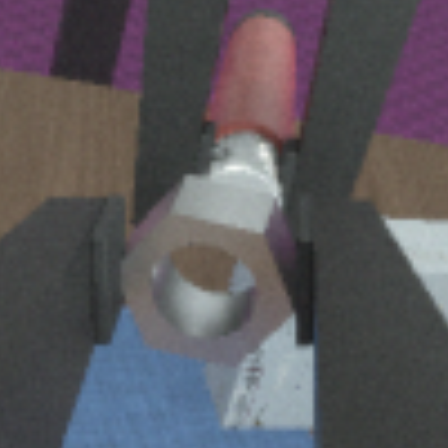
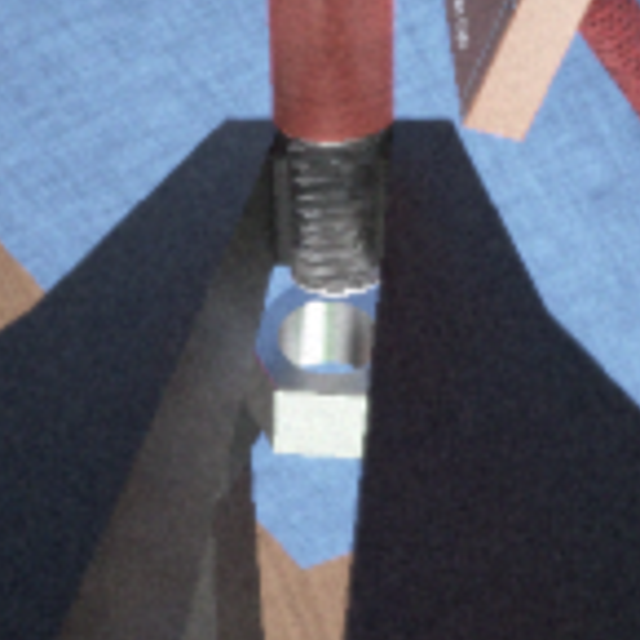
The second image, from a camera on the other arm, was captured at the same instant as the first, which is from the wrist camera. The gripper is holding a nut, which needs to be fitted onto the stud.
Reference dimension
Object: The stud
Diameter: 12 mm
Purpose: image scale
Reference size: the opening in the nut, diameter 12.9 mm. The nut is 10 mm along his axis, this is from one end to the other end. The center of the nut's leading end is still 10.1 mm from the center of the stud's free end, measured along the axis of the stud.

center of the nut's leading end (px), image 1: [218, 250]

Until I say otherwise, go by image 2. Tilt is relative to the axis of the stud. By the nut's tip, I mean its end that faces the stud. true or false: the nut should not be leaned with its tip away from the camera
false
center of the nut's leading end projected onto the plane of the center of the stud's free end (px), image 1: [223, 225]
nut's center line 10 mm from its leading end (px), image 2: [325, 396]
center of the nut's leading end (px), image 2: [329, 336]
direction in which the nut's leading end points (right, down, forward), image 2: [0.08, -0.87, -0.48]
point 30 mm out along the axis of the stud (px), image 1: [223, 291]
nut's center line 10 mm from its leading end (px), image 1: [203, 291]

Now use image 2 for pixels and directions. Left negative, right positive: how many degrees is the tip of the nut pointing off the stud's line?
4°

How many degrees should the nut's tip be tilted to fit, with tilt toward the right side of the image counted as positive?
-4°
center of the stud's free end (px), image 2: [337, 272]
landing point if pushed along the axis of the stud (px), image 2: [327, 263]
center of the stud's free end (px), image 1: [236, 209]
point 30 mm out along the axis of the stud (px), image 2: [342, 485]

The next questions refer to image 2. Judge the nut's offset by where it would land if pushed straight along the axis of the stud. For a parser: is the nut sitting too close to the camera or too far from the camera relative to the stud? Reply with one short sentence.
It is too far from the camera.

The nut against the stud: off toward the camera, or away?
away
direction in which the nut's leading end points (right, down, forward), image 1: [0.15, -0.43, 0.89]
